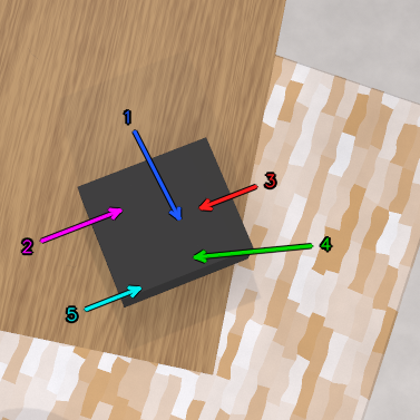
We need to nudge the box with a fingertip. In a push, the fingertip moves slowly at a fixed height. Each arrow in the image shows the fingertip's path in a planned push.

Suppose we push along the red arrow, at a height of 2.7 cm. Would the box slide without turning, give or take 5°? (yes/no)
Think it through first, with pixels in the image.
The push goes from [255, 186] to [201, 207].
In the image, it goes mostly left.
The center of mass is at [164, 223].
The push's line passes through the center of mass.
Pushing left, through the center of mass, slides it with almost no turn.
Answer: yes
